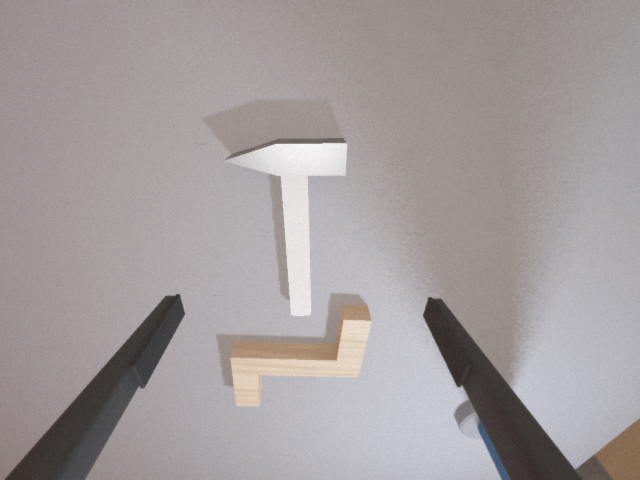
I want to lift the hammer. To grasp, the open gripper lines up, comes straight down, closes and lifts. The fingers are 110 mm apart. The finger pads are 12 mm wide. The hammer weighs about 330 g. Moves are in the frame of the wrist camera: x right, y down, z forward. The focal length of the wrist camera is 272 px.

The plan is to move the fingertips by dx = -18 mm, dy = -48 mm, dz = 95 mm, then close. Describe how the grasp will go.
The fingers miss it, and close on air.
